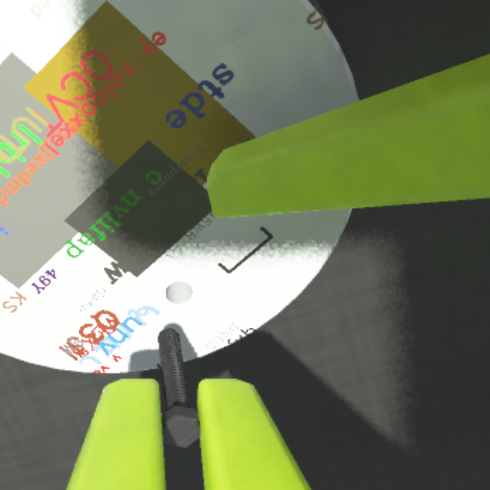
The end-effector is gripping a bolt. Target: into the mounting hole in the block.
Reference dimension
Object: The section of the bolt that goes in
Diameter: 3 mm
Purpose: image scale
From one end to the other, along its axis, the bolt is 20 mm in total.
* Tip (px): [168, 336]
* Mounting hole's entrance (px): [178, 292]
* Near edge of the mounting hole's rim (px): [177, 281]
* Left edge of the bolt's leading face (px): [157, 337]
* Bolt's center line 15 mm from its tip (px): [177, 408]
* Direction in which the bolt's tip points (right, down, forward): [-0.03, -0.58, 0.82]
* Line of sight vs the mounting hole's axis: 34°
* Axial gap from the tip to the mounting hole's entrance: 4 mm
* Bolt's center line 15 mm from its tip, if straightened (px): [175, 409]
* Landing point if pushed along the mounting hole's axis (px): [166, 319]
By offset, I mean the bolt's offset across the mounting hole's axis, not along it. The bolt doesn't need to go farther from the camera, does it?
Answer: No, it doesn't.
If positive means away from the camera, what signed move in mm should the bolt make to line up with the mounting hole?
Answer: -4 mm
